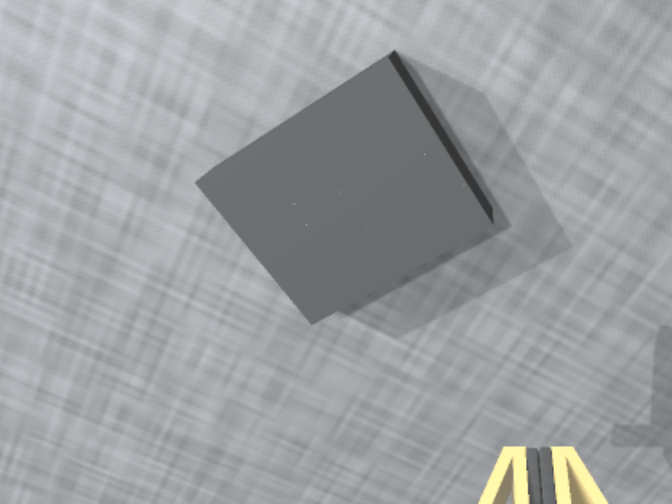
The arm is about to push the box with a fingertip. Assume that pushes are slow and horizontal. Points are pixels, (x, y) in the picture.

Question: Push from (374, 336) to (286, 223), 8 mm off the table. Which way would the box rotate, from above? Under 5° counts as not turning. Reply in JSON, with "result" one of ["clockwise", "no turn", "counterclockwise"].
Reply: {"result": "clockwise"}
